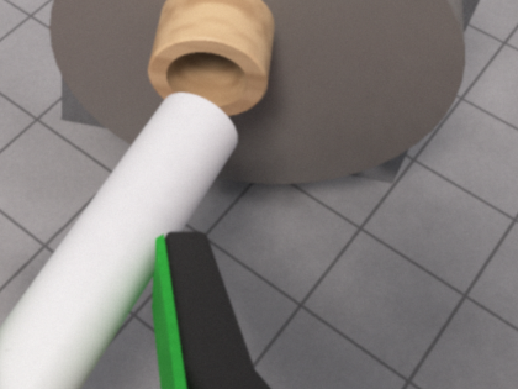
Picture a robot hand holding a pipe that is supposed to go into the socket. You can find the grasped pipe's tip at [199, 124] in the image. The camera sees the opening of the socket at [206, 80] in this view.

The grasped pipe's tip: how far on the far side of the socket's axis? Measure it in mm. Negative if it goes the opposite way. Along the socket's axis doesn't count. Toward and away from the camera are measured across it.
-1.3
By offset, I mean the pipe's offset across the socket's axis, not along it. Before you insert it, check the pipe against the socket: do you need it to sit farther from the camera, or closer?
Farther
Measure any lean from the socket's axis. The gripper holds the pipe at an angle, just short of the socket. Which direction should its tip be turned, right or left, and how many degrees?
Left, 19 degrees
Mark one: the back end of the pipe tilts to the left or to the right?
left
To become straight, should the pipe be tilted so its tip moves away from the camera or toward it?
It should be tilted so its tip moves away from the camera.
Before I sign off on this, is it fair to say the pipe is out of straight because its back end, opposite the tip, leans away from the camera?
Yes
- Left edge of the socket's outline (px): [166, 72]
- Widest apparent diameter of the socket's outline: 82 px
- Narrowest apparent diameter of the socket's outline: 53 px
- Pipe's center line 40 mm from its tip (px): [57, 332]
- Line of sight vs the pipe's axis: 55°
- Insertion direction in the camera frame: [0.24, -0.74, 0.63]
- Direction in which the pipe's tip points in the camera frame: [0.54, -0.65, 0.53]
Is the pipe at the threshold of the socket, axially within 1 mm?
No
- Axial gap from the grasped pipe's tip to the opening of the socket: 10.2 mm
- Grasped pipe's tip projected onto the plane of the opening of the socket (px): [208, 74]
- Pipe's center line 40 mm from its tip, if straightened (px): [154, 368]
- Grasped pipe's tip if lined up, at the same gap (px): [197, 129]
